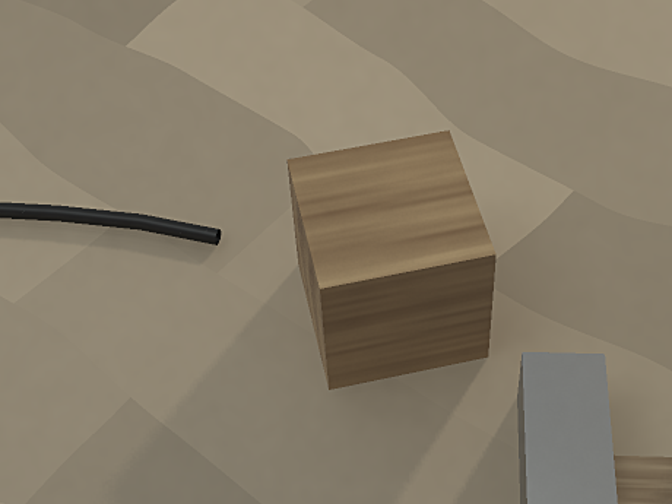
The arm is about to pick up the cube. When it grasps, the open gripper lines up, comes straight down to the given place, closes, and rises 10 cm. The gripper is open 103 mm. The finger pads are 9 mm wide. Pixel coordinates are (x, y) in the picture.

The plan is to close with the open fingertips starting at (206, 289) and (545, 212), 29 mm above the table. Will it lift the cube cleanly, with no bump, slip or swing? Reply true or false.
true
